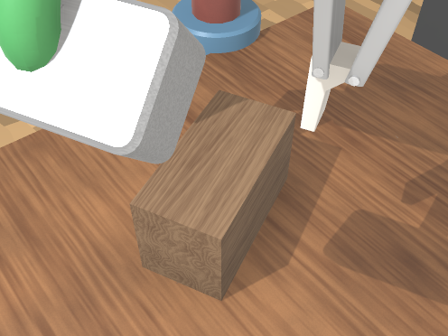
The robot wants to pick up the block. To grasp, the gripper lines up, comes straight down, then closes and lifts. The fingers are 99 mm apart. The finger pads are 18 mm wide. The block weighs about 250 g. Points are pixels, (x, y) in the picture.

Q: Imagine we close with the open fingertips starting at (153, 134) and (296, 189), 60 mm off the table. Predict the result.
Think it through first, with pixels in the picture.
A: Way in: clear.
The fingers overlap it by 4 mm from their tips.
Width at the pads: 56 mm
Once gripped, the pads press on it head-on.
Weight: about 250 g
Center of mass: (220, 189), 1 mm horizontally from the middle of where it's gripped
The pads can hold that.
Answer: It's held firmly, and lifts cleanly.
